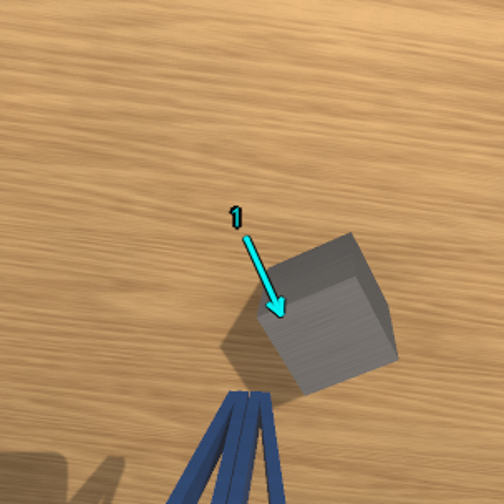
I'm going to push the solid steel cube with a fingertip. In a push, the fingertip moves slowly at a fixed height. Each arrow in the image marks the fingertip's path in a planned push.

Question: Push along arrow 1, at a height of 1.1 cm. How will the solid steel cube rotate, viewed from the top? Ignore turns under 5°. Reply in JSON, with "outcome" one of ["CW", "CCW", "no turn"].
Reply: {"outcome": "CCW"}

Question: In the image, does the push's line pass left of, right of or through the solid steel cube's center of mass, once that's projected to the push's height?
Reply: Left of it

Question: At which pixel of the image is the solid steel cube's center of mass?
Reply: [329, 311]

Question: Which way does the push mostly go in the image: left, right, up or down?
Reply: down

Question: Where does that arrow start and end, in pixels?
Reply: From [246, 238] to [280, 314]
